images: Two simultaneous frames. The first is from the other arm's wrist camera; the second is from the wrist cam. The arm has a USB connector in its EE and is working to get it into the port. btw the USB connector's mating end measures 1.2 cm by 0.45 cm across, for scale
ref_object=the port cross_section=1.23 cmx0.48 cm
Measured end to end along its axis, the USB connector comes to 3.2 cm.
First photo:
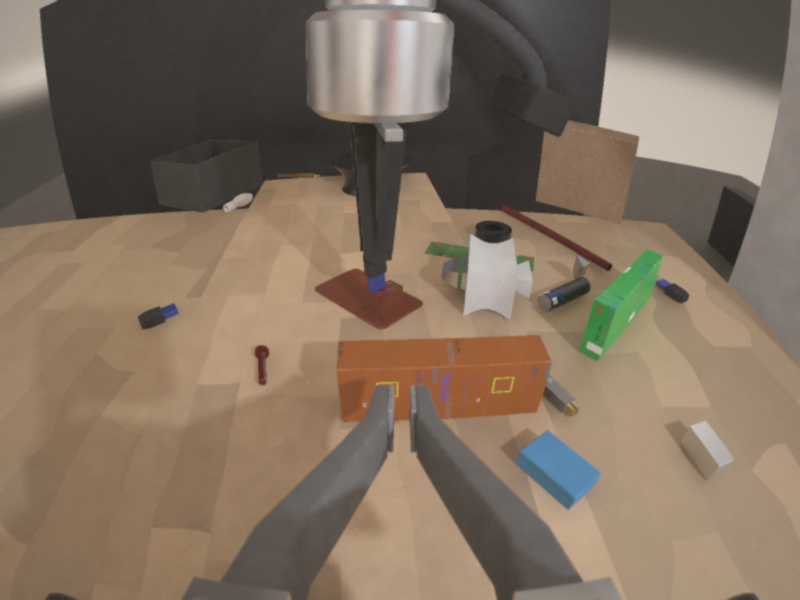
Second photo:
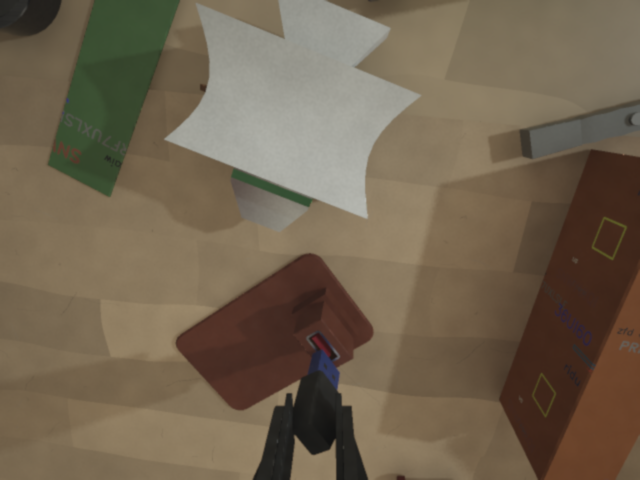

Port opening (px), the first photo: (386, 287)
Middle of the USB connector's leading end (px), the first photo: (377, 288)
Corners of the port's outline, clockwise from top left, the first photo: (377, 289), (390, 283), (394, 285), (382, 292)
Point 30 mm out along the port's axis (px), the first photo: (385, 248)
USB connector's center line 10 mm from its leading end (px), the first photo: (376, 276)
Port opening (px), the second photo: (323, 347)
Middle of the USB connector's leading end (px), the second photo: (326, 363)
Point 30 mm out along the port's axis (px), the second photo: (313, 411)
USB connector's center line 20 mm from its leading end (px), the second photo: (318, 406)
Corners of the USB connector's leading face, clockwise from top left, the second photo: (312, 353), (322, 348), (340, 372), (330, 376)
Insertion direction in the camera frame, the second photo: [0.07, -0.31, 0.95]
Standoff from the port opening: 0 mm
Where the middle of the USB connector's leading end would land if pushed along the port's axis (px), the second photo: (326, 362)
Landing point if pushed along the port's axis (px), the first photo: (377, 289)
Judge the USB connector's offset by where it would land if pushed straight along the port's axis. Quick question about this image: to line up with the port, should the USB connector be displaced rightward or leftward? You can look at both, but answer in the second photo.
It should be displaced leftward.
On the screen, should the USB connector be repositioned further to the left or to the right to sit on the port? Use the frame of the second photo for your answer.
It should be repositioned further to the left.
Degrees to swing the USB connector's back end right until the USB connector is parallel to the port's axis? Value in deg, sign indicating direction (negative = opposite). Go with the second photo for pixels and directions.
3
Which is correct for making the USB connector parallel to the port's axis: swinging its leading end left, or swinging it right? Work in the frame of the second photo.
Left
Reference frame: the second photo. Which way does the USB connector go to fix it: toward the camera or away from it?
Toward the camera, 6 mm.
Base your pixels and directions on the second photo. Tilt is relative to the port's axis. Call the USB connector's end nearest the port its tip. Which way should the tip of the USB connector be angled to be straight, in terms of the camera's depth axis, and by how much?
Away from the camera, 3°
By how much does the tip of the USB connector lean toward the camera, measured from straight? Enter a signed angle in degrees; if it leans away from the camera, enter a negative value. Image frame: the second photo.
3°
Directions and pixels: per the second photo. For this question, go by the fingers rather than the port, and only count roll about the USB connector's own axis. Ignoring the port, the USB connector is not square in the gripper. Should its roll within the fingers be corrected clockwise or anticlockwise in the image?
Clockwise
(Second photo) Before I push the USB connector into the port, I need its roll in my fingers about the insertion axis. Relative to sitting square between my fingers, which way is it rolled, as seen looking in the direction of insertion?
Counterclockwise
